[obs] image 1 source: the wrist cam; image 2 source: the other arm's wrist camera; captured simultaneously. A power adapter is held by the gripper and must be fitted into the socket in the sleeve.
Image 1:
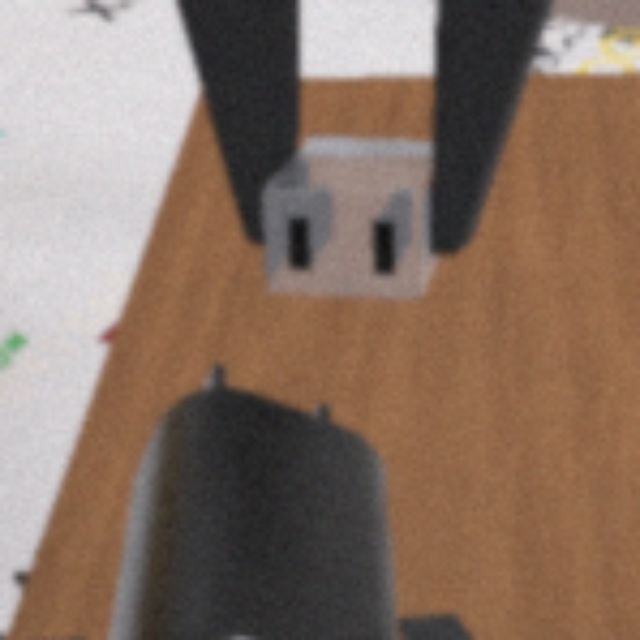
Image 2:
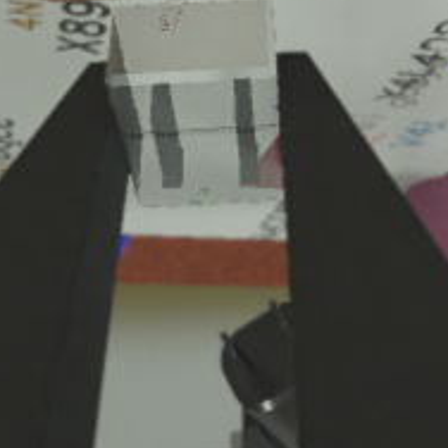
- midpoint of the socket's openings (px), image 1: (341, 246)
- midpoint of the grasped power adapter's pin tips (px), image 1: (263, 406)
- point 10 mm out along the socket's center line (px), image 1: (326, 267)
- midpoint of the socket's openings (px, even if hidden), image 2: (211, 165)
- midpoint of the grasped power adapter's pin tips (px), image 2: (252, 327)
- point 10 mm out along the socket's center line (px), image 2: (216, 198)
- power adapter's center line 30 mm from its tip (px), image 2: (285, 368)
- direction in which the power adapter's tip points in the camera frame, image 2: [-0.22, -0.56, -0.80]
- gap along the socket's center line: 60.6 mm
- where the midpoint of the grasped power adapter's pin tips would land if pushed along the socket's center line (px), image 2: (232, 165)
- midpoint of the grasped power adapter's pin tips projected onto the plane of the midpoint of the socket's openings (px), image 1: (365, 245)
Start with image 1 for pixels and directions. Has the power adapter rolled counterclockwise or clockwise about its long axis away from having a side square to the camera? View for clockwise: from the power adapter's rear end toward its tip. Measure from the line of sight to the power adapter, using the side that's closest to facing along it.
clockwise
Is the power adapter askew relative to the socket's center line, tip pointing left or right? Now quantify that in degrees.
left, 13°
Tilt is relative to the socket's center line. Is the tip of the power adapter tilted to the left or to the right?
The tip is tilted to the left.
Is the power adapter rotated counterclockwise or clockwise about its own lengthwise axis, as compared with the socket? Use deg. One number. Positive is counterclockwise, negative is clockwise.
-25
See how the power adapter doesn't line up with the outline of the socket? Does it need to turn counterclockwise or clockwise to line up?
counterclockwise
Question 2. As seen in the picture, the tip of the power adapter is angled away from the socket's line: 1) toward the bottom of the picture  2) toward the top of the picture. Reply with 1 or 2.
2
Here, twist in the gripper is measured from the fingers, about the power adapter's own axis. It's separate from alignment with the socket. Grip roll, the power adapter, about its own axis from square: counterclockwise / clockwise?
clockwise
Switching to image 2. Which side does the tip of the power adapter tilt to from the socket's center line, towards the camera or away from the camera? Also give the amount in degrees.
towards, 4°
